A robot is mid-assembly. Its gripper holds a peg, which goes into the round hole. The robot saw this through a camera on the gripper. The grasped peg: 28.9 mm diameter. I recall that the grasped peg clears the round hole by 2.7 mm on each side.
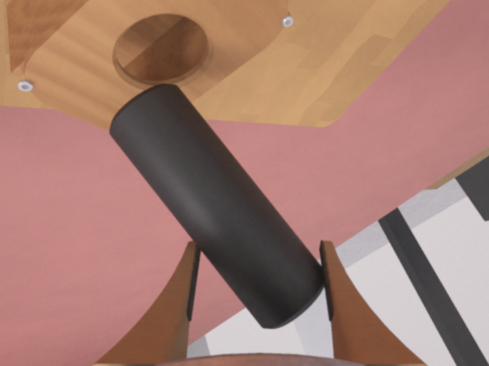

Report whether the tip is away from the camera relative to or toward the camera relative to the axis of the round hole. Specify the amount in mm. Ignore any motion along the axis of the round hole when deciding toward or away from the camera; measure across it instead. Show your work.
Tip at (142, 107), round hole at (165, 56)
Gap along the axis ≈ 18.3 mm
Pushed straight in, it lands at (132, 70)
Its miss has a component of 5.9 px away from the camera
Scale that way ≈ 2.03 px/mm
Offset = 5.9 / 2.03 = 2.9 mm
Final answer: 2.9 mm away
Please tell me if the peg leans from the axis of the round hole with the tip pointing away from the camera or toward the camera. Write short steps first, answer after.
If it were straight, the peg would be seen about 50° from end-on
It's seen about 71° from end-on
Its rear end leans 71 - 50 = 21° away from the camera, so its tip points toward the camera
Final answer: toward
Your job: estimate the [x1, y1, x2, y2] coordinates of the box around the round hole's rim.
[117, 17, 210, 88]
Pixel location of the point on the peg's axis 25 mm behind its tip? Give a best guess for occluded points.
(186, 162)
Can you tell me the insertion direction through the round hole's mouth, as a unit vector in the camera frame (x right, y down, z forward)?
[-0.34, -0.82, 0.46]
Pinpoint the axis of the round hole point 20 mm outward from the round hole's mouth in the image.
(178, 95)
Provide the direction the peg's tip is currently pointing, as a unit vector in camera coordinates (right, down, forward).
[-0.62, -0.78, 0.03]
